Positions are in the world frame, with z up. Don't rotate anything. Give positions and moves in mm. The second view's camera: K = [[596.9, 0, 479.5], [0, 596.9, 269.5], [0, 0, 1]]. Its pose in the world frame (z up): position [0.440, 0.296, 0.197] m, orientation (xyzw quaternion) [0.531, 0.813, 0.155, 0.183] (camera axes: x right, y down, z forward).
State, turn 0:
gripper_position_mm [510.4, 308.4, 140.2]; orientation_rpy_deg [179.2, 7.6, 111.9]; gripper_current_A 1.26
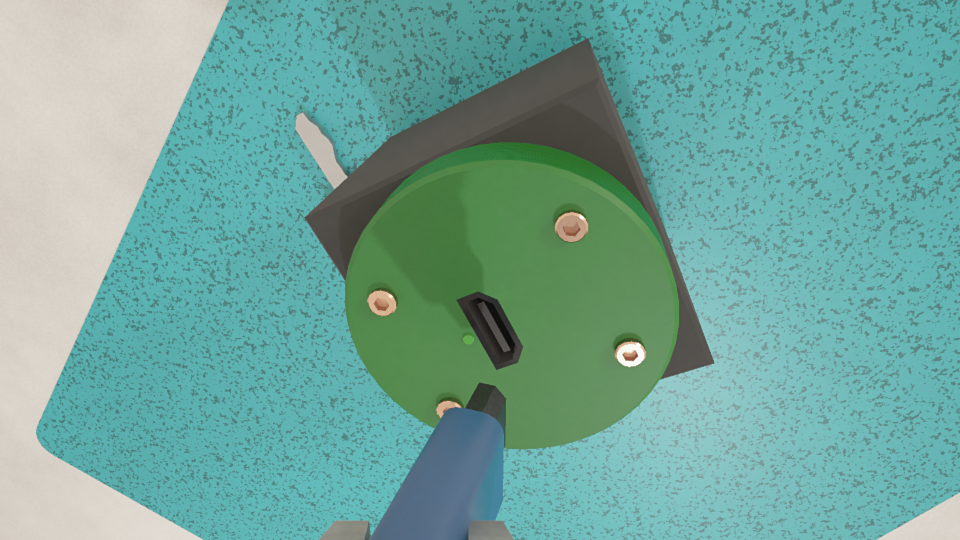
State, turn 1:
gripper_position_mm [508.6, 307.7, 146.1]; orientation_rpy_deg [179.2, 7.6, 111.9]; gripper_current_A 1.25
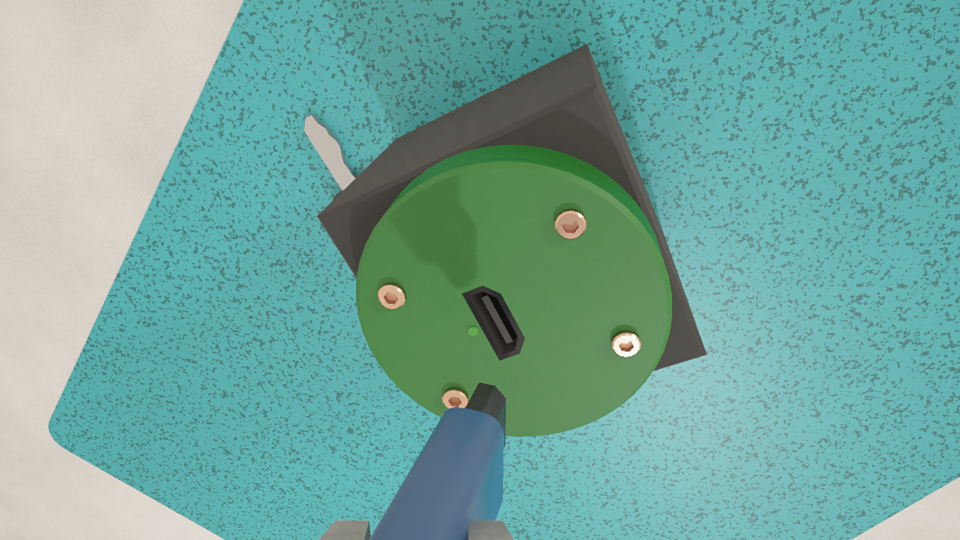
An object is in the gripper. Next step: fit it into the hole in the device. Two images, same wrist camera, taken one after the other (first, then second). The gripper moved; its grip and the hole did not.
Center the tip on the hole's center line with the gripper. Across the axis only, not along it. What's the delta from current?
[-3.4, -3.4, 0.0]

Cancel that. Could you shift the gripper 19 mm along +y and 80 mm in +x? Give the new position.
[588.6, 326.7, 146.1]

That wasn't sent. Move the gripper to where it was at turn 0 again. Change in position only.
[1.8, 0.7, -5.9]
